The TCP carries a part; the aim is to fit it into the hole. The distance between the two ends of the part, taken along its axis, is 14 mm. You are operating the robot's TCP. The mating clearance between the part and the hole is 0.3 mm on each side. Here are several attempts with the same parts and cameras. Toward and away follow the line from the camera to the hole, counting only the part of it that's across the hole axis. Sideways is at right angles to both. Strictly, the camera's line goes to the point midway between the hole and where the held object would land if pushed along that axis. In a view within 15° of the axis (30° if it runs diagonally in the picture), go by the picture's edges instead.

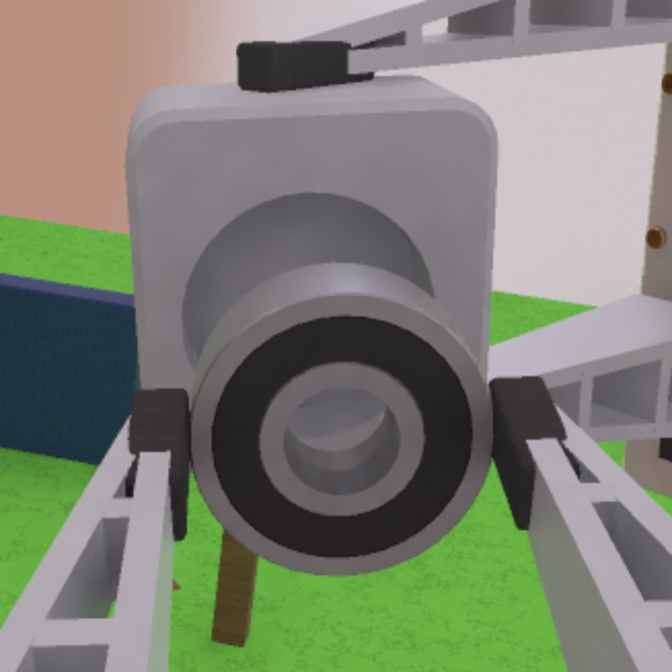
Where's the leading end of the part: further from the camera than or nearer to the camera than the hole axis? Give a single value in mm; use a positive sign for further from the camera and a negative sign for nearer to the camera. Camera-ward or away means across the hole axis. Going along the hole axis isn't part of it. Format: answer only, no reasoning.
+4
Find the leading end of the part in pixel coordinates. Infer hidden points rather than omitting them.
(333, 401)
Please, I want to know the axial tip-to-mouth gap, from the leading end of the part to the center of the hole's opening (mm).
24

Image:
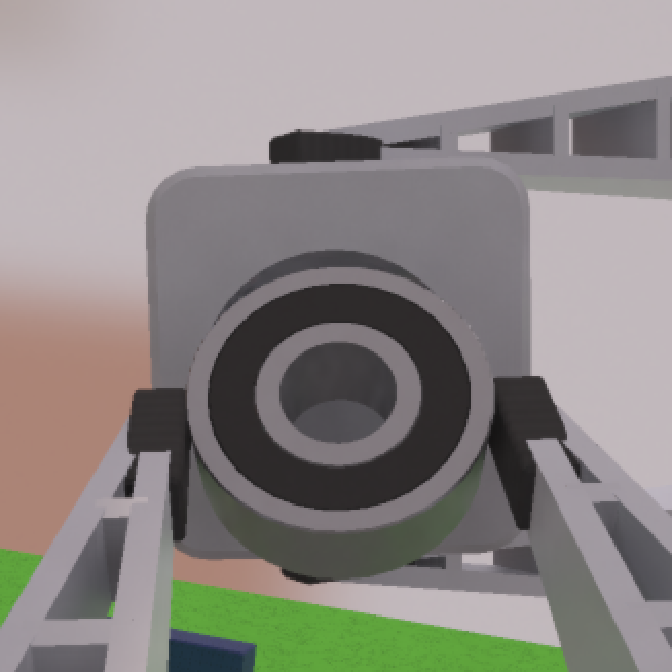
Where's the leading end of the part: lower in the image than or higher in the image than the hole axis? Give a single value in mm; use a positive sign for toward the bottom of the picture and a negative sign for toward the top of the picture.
+7
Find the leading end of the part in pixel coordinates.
(339, 446)
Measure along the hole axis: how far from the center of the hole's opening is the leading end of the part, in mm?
Can't tell exactly when looking along the axis: probably 5 to 23 mm. A side view would help.

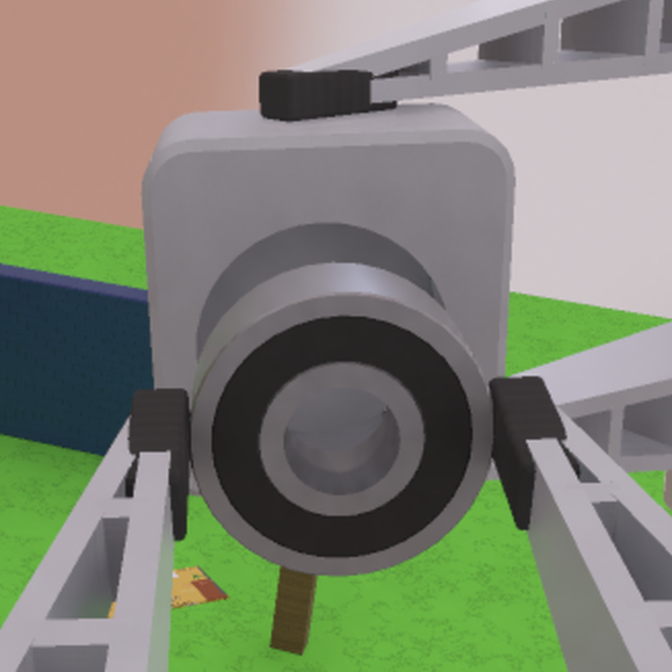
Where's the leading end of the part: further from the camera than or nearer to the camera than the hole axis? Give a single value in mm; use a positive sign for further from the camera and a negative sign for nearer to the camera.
0
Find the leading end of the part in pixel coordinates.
(333, 401)
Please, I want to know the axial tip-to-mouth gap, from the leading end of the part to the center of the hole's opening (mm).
22
